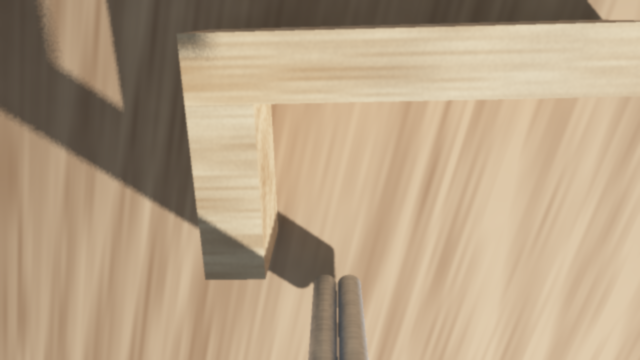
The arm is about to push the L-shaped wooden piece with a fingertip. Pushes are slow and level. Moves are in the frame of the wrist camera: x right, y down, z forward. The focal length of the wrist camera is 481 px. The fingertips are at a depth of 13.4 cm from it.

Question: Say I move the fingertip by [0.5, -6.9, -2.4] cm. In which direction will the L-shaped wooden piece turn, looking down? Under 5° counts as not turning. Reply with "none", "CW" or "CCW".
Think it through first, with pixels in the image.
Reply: The push goes from [337, 297] to [364, 23].
In the image, it goes mostly up.
The center of mass is at [357, 96].
The push's line passes through the center of mass.
Pushing up, through the center of mass, slides it with almost no turn.
Answer: none

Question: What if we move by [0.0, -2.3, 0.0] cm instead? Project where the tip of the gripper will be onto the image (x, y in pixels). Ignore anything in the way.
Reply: [337, 214]

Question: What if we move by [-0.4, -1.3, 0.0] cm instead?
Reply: [323, 249]
